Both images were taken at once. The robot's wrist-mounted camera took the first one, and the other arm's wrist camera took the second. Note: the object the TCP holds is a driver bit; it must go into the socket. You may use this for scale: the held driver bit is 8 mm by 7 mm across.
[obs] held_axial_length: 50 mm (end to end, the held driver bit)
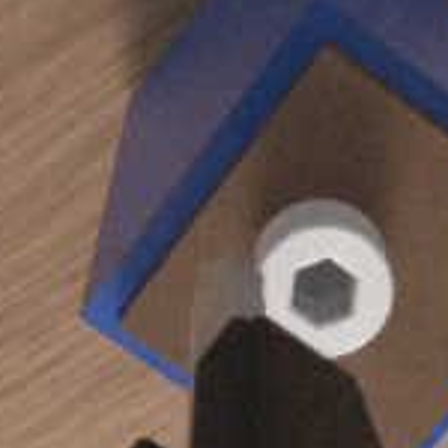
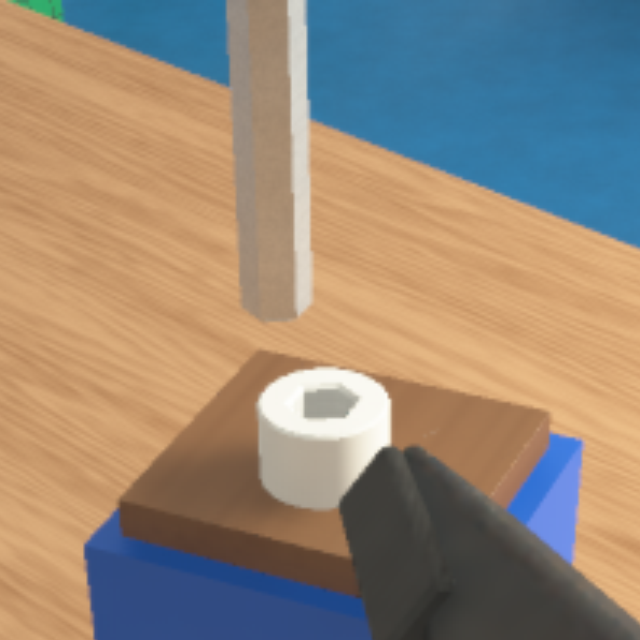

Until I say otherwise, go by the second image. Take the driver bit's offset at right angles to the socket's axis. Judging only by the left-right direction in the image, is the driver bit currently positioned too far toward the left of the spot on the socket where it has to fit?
Yes
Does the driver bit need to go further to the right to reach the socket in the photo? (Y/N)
Y
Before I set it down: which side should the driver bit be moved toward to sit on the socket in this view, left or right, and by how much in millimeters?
Right, 5.2 millimeters
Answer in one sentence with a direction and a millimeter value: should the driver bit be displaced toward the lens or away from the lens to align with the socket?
It should be displaced 12.2 mm away from the lens.
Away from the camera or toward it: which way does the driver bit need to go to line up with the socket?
away
